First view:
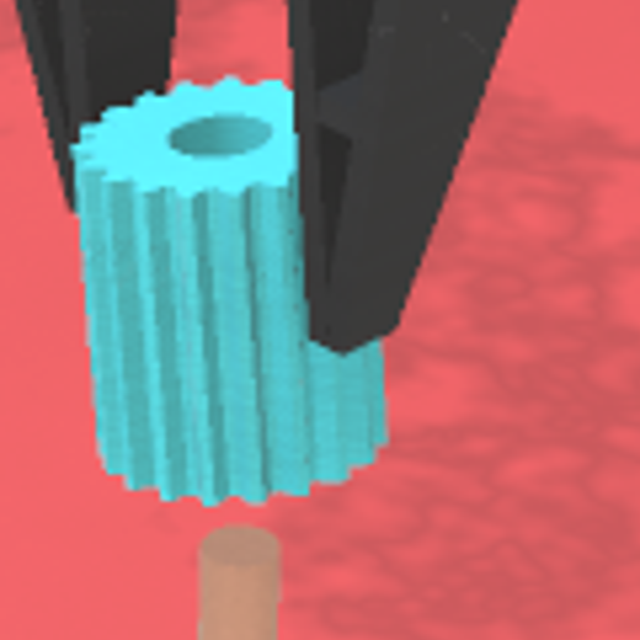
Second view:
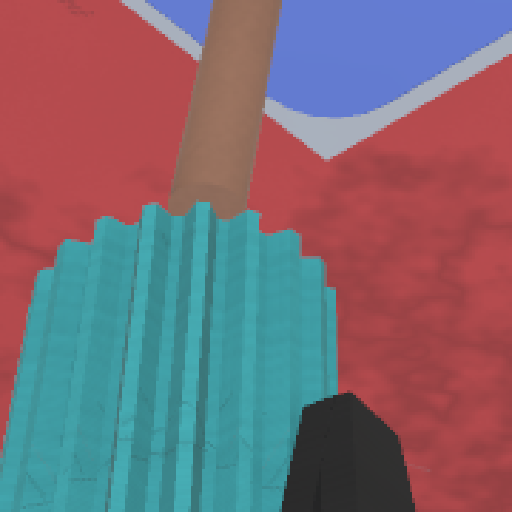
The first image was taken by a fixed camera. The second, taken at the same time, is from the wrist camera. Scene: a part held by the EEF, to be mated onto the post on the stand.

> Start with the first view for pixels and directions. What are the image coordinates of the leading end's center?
(243, 441)
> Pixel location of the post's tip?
(240, 546)
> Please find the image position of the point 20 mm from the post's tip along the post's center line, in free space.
(248, 306)
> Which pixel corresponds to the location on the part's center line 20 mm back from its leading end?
(224, 186)
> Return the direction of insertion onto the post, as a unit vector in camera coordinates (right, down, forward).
[0.04, 0.84, 0.54]
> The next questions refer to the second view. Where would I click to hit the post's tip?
(206, 208)
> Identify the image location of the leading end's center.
(185, 309)
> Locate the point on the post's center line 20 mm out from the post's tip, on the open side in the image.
(156, 459)
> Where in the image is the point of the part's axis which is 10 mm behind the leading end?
(175, 434)
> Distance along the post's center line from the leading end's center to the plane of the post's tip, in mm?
8.8 mm
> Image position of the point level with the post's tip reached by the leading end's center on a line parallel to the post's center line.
(205, 207)
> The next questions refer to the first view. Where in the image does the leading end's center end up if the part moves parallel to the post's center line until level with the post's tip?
(239, 546)
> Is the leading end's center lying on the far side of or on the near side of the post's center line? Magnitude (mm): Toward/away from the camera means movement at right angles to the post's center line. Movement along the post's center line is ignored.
near side, 0.1 mm
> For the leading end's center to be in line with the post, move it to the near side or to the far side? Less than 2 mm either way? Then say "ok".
ok
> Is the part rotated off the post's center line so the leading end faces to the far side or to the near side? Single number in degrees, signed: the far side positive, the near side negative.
-5.2
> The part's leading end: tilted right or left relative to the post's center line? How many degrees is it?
right, 5.5 degrees
